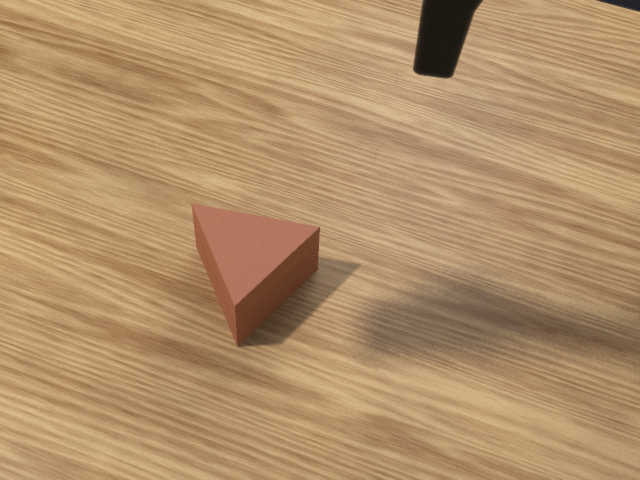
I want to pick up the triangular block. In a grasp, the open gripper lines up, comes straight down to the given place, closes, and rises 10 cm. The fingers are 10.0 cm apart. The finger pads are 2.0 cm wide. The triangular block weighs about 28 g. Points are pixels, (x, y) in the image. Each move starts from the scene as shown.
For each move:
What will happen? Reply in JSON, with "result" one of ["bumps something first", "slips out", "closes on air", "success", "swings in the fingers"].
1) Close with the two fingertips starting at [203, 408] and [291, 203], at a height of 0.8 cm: {"result": "success"}
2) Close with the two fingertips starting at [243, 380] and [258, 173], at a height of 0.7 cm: {"result": "success"}
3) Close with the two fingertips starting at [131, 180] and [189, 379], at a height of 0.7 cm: {"result": "closes on air"}
